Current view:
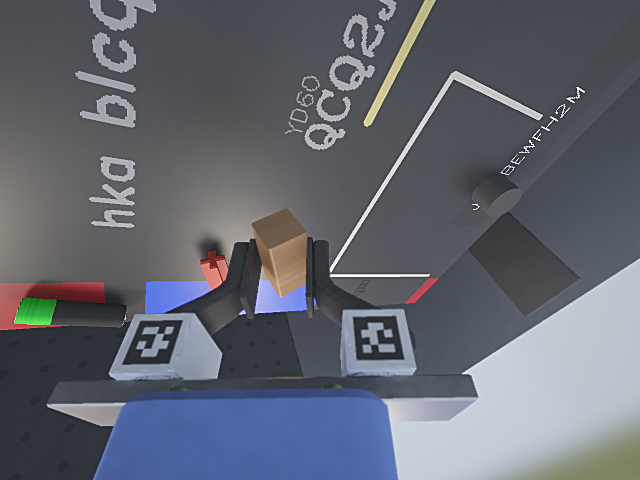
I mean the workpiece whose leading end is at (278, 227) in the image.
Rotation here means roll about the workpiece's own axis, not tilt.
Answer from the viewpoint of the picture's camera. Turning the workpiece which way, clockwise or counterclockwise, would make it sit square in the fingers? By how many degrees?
Clockwise, 32°
